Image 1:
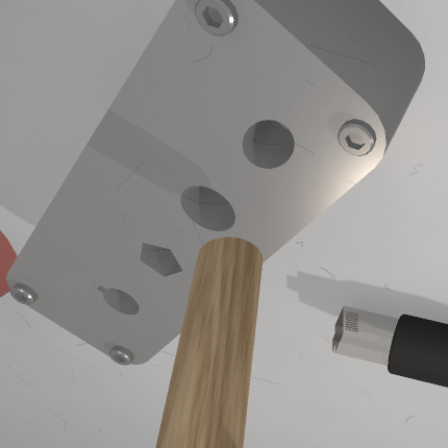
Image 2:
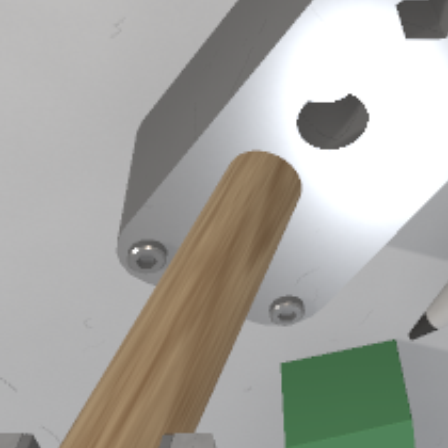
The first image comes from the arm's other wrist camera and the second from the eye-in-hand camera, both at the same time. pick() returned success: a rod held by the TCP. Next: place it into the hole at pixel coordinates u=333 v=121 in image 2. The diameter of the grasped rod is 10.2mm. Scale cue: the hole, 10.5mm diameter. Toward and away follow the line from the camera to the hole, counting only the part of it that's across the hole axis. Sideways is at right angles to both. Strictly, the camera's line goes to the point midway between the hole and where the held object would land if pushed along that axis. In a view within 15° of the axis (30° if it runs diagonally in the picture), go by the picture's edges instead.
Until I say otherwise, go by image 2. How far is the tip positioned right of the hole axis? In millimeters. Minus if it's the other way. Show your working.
Tip at (264, 182), hole at (333, 121)
Gap along the axis ≈ 11.0 mm
Pushed straight in, it lands at (262, 131)
Its miss has a component of 71.6 px left
Scale that way ≈ 7.05 px/mm
Offset = 71.6 / 7.05 = 10.2 mm
So: -10.2
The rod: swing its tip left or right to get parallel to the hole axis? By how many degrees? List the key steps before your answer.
Tip at (264, 182)
30 mm back along its center line: (163, 375)
If it were straight, that would be at (273, 382)
The difference has a component of 110.1 px left
At about 10.59 px/mm, that's 110.1 / 10.59 = 10.4 mm
Its tail end leans asin(10.4 / 30) = 20° that way, so its tip points right
So: left, 20 deg
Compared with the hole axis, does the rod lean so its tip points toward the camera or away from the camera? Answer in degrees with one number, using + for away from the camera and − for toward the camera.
3
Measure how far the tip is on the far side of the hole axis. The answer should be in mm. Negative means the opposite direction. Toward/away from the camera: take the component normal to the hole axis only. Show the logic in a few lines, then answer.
Image 2: tip at (264, 182), hole at (333, 121)
Image 1: tip at (230, 259), hole at (207, 209)
Let g be the gap along the axis, d the offset away from image 2's camera, and s the offset to the right in image 2
s ≈ -10.2 mm
In image 2 it looks 6.2 mm out along the axis: 0.6 g + 0.8 d + 0.06 s = 6.2
In image 1 it looks 4.4 mm out along the axis: 0.77 g - 0.49 d + 0.4 s = 4.4
Solving: g = 11.1 mm, d = 0.2 mm
So: 0.2
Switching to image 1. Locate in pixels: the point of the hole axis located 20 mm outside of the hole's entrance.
(142, 288)
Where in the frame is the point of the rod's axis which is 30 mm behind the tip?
(202, 432)
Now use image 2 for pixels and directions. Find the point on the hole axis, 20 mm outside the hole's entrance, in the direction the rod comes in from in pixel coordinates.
(349, 217)
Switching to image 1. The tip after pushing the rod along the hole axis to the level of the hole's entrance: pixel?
(260, 217)
